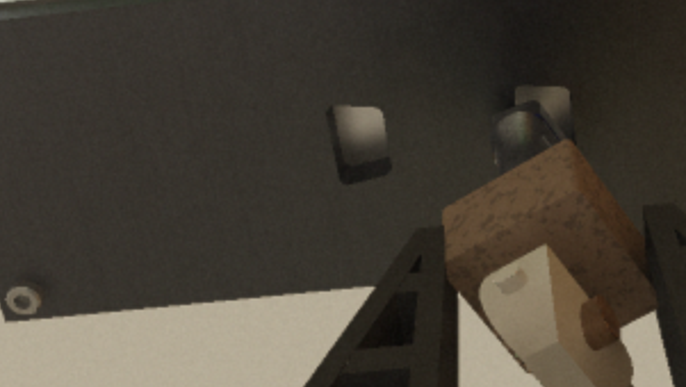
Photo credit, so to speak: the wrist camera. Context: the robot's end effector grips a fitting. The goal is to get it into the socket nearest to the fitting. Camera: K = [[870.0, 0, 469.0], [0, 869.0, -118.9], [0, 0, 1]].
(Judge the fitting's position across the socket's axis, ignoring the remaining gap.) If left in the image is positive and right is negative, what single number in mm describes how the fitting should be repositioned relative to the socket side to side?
-2 mm

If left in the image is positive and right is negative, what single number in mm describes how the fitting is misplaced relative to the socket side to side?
+2 mm

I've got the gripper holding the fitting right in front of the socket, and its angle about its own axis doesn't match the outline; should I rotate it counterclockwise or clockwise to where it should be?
Rotate it 27° clockwise.

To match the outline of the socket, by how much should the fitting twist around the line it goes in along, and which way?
Clockwise, 27°.

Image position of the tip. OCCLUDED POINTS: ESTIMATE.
(534, 136)

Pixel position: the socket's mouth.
(546, 124)

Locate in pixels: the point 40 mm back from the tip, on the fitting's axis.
(560, 358)

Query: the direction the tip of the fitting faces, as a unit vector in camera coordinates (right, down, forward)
[0.00, -0.30, 0.95]

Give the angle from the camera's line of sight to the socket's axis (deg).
33°

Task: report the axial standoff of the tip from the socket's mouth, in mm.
2 mm

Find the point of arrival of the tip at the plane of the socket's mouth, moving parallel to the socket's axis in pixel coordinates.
(533, 127)

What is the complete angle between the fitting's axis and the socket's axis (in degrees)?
0°
